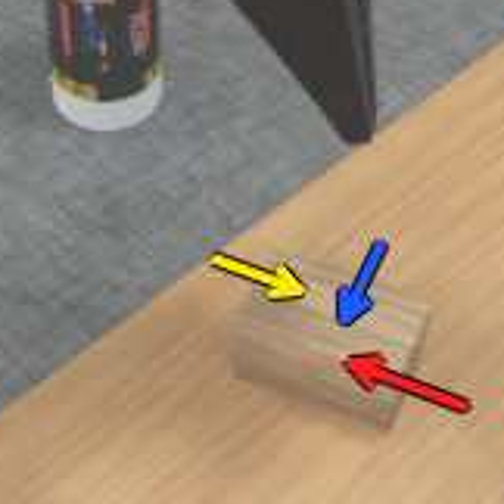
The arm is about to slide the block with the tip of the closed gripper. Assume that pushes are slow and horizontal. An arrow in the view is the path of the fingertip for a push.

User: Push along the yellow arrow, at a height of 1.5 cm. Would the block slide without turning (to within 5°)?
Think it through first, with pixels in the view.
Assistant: The push goes from [215, 259] to [299, 290].
In the view, it goes mostly right.
The center of mass is at [331, 339].
The push's line passes above the center of mass.
Pushing right, above the center of mass, turns it clockwise.
Answer: No
